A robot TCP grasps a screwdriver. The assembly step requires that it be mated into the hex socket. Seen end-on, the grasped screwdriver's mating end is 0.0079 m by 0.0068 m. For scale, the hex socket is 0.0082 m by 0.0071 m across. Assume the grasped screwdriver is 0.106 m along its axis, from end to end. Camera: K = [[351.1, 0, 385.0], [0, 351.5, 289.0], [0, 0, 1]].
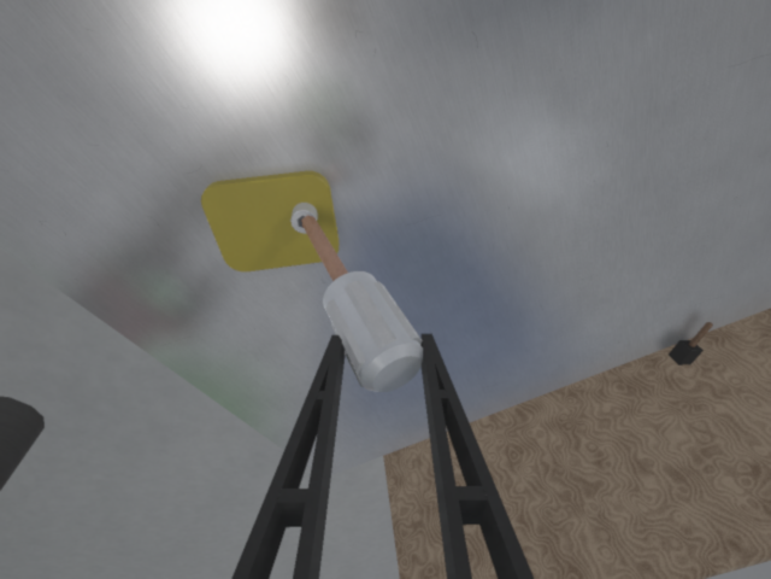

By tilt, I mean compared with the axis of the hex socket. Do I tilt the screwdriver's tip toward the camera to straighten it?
No.
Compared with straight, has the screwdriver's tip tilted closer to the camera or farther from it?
Closer to the camera.
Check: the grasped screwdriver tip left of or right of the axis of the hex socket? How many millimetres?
Right, 2.1 mm
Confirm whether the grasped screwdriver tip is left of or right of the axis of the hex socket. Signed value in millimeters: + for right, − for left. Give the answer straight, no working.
2.1
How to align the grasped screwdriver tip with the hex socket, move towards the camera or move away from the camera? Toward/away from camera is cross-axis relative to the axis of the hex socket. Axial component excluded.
Away
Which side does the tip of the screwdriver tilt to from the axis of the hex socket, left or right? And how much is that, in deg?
Left, 19°
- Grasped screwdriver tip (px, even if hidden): [308, 221]
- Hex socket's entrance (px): [304, 222]
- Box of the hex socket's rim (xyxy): [297, 215, 311, 228]
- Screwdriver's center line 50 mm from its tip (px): [340, 276]
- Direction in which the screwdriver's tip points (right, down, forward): [-0.43, -0.63, 0.65]
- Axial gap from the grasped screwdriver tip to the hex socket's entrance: 3.1 mm
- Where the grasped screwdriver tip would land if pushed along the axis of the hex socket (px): [308, 218]
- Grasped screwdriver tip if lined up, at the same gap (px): [303, 224]
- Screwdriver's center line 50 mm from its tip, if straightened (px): [303, 272]
